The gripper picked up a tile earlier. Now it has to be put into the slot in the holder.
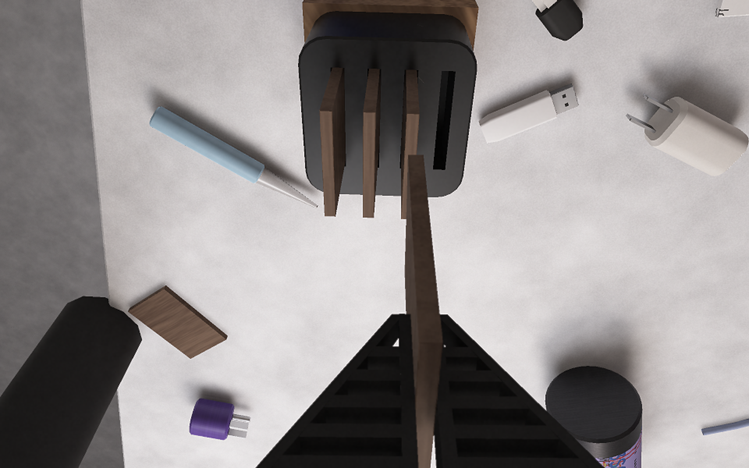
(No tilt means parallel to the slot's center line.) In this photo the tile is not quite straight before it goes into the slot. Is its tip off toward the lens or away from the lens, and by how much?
Toward the lens, 2°
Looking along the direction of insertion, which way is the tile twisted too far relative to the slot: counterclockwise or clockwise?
counterclockwise
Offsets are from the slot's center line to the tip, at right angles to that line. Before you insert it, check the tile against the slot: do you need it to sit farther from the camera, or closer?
Farther
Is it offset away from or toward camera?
Toward
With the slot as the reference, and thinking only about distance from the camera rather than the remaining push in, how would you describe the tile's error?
Closer to the camera than the target
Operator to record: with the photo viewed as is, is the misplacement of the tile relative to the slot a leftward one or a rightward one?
Leftward
